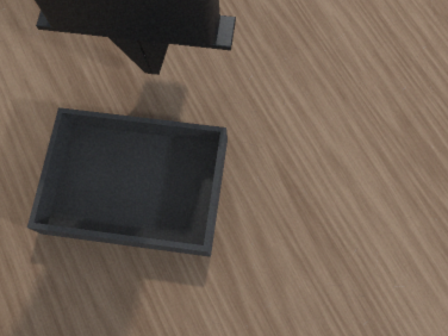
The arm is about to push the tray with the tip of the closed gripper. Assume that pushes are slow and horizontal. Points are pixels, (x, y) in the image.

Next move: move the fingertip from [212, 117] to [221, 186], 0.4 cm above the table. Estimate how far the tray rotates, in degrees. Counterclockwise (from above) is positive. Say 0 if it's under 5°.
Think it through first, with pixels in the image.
In the image, it goes mostly down.
The center of mass is at [134, 182].
The push's line passes right of the center of mass.
Pushing down, right of the center of mass, turns it clockwise.
Answer: -27
